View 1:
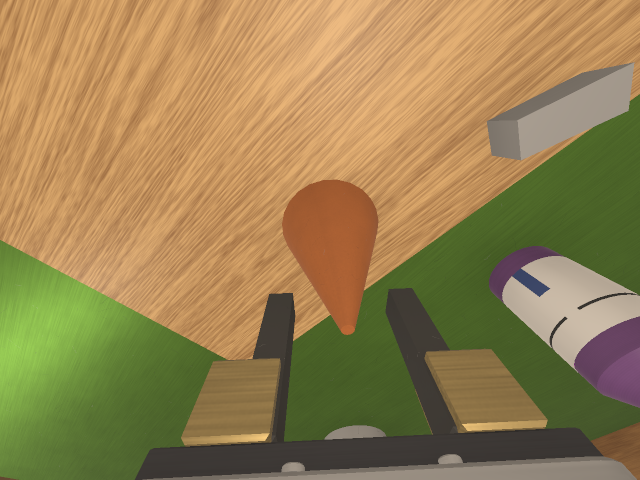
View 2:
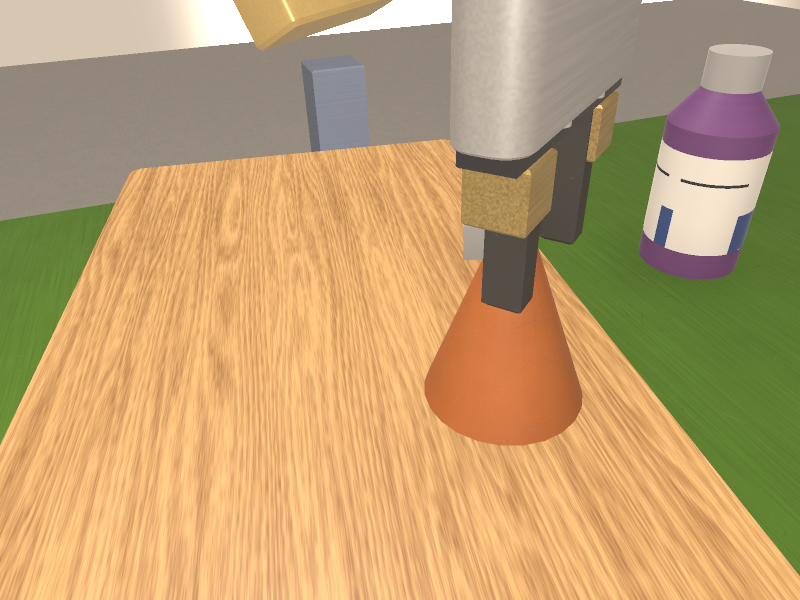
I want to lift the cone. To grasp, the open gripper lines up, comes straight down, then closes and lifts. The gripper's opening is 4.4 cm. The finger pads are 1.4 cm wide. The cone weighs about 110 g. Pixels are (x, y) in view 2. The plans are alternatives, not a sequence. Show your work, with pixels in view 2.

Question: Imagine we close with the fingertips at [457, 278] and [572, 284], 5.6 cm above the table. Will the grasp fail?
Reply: Way in: clear.
The fingers overlap it by 3.4 cm from their tips.
Width at the pads: 2.7 cm
Once gripped, the pads press on it about 20° from head-on.
Weight: about 110 g
Center of mass: [505, 344], 0.0 cm horizontally from the middle of where it's gripped
The pads can hold that.
Answer: No.

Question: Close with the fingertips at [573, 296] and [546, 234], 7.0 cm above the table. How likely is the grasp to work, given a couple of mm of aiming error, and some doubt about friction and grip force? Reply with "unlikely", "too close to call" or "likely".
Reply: Way in: clear.
The fingers overlap it by 0.5 cm from their tips.
They only catch its edge, so the first finger pushes it aside.
Answer: unlikely

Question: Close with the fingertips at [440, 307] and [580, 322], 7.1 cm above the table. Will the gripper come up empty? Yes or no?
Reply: Way in: clear.
Between the pads: nothing. They close 2.9 cm to the side of it.
Answer: Yes

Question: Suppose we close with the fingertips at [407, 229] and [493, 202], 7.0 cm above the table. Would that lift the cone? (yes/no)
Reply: Way in: clear.
Between the pads: nothing. They close 2.0 cm to the side of it.
Answer: no

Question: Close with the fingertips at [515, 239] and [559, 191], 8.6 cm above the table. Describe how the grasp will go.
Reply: Way in: clear.
The fingers overlap it by 0.3 cm from their tips.
They meet a corner or a slope.
That's too steep for friction to hold.
Answer: It slips out of the fingers as they lift.
